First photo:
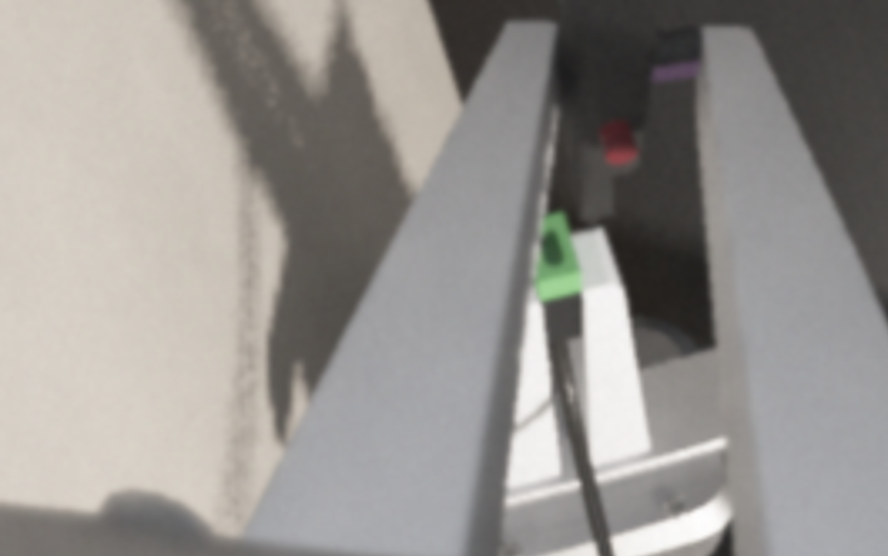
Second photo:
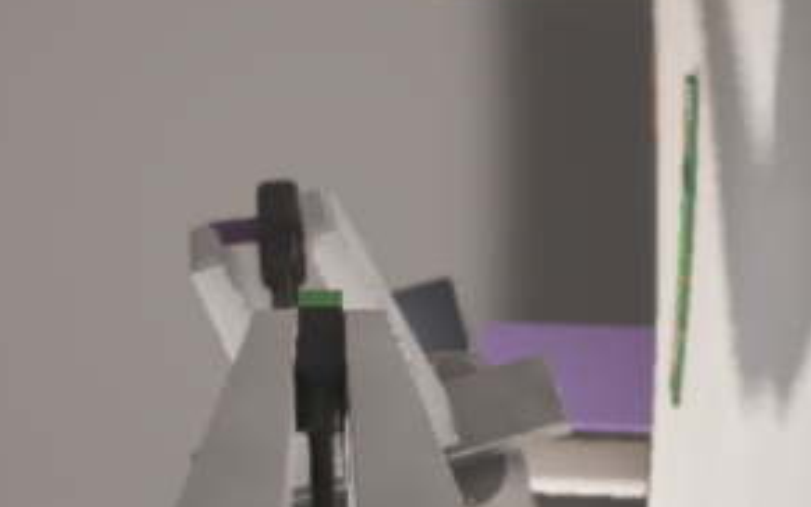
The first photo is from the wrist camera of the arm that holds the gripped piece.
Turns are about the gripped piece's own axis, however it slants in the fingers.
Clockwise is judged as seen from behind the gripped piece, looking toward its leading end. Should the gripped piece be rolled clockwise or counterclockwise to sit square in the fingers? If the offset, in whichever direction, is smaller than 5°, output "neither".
Clockwise
